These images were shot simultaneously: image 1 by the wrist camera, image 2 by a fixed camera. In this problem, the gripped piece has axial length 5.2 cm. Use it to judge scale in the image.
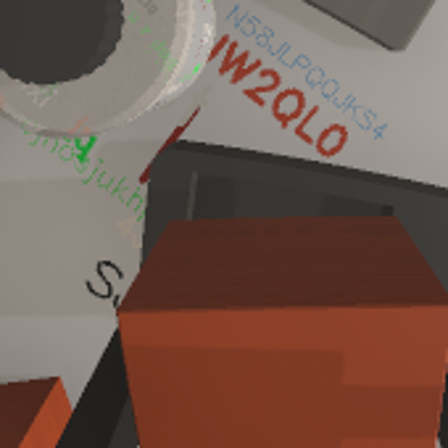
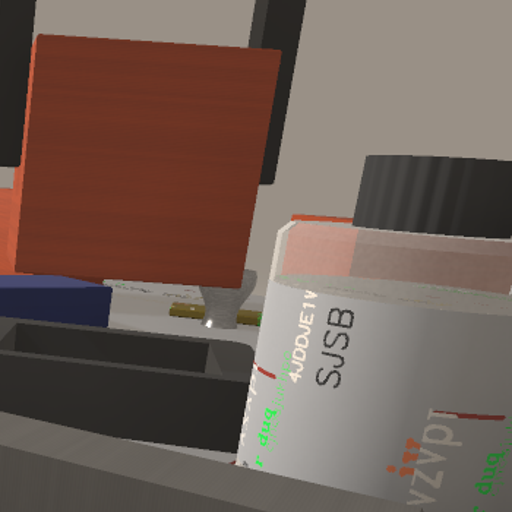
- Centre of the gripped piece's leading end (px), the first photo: [284, 297]
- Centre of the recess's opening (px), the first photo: [280, 262]
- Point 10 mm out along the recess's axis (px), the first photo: [280, 275]
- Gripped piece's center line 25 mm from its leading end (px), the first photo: [285, 345]
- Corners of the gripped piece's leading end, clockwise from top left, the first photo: [170, 220], [396, 215], [387, 368], [185, 372]
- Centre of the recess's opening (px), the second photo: [108, 345]
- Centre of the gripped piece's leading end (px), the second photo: [112, 271]
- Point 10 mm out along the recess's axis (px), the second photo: [113, 307]
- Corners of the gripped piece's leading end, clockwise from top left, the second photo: [6, 256], [195, 270], [240, 289], [14, 272]
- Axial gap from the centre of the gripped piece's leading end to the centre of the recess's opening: 19.1 mm
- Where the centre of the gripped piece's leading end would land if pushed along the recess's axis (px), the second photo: [103, 344]
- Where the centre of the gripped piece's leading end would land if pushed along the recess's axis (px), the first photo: [284, 270]
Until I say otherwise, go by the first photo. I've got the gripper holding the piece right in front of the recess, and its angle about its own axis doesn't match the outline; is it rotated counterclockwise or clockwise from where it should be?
It's rotated 11° counterclockwise from where it should be.
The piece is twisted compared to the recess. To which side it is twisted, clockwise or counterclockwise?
Counterclockwise
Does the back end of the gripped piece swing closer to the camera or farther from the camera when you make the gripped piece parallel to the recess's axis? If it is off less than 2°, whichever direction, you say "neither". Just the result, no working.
neither
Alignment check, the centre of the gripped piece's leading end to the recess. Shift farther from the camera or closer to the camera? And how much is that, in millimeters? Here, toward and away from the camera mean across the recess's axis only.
2.3 mm closer
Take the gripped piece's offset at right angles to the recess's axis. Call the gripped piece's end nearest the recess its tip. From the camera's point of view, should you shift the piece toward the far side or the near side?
The near side
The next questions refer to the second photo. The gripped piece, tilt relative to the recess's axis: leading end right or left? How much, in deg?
0°
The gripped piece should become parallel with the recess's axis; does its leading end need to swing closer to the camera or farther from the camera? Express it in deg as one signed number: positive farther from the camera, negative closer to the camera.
0
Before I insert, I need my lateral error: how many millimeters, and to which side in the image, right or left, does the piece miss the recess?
1.3 mm, left
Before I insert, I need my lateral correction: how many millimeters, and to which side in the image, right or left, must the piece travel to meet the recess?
1.3 mm, right
